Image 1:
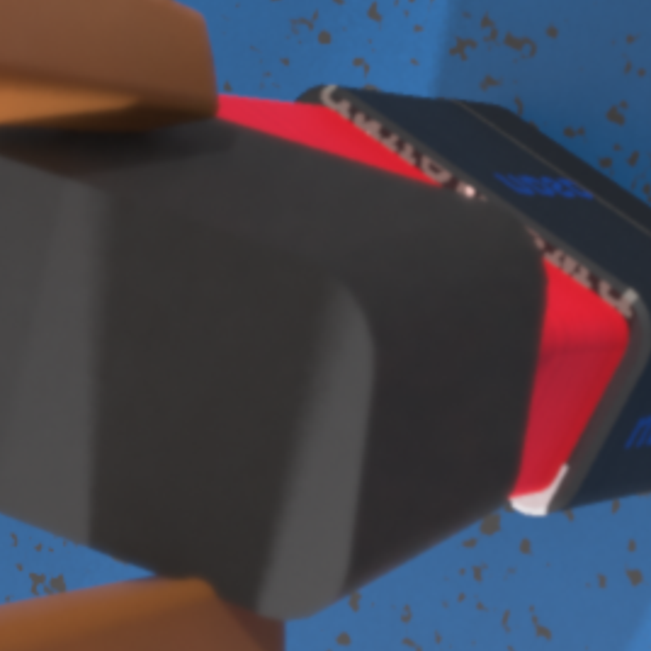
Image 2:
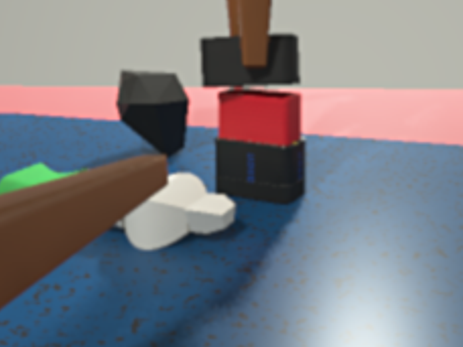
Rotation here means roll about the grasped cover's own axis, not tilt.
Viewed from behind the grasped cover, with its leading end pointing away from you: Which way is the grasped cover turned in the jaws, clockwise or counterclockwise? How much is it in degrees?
clockwise, 23°

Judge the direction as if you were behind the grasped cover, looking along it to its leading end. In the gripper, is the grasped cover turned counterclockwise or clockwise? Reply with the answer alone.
clockwise

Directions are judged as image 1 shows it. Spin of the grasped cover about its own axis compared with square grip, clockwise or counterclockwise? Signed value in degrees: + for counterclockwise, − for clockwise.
-23
